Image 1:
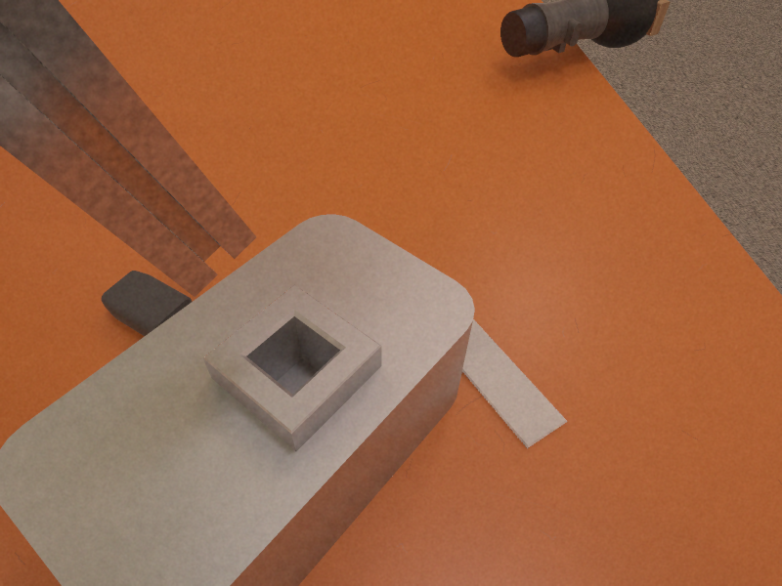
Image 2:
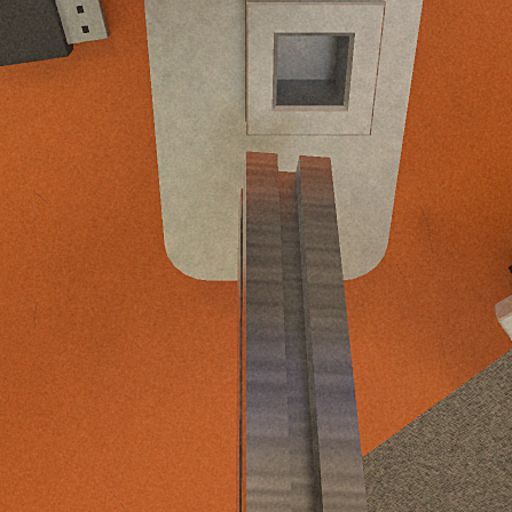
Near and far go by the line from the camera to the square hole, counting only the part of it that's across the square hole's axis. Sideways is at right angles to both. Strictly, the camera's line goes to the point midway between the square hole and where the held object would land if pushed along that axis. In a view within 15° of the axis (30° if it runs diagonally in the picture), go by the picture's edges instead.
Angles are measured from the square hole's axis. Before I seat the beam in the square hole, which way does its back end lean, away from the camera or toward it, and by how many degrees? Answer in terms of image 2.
Away from the camera, by 19 degrees.
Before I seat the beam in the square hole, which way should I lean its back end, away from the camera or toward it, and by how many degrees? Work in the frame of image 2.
Toward the camera, by 19 degrees.
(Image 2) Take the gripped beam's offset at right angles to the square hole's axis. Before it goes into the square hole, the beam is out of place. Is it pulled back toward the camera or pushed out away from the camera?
Pushed out
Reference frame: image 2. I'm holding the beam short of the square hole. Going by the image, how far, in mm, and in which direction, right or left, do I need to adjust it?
9.8 mm, right
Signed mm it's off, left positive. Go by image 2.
9.8 mm
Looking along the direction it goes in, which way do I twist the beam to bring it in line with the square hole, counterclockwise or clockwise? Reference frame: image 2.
Twist it 6° counterclockwise.
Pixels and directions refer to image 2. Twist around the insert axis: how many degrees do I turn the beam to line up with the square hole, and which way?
6°, counterclockwise
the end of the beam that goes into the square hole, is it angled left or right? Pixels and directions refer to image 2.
right
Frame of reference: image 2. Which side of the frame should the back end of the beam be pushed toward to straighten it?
Right
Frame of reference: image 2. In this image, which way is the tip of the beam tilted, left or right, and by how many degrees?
Right, 4 degrees
